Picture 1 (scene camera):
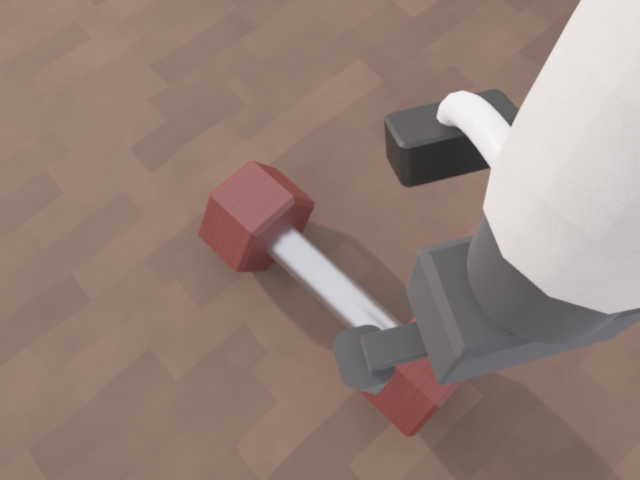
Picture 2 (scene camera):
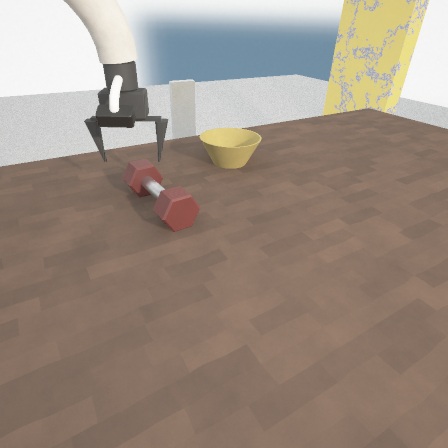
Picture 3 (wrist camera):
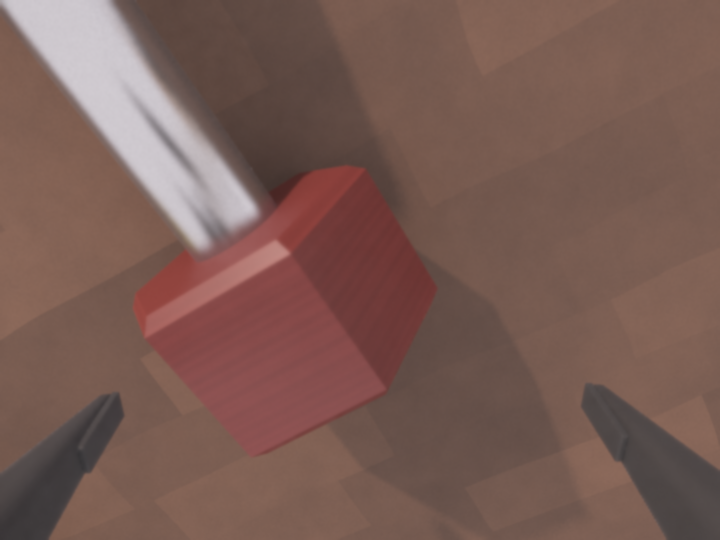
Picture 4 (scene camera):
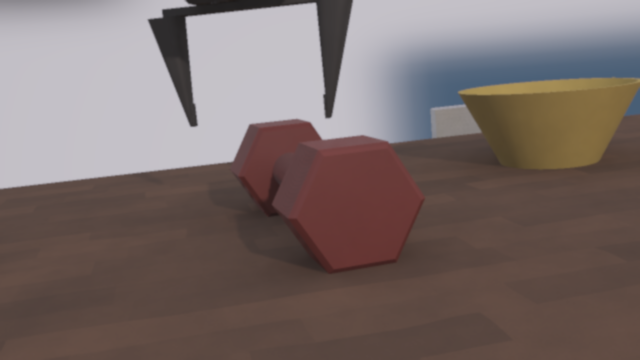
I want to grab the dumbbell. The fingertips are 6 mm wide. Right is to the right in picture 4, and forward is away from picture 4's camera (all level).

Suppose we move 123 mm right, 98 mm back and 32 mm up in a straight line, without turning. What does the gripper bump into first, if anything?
Nothing
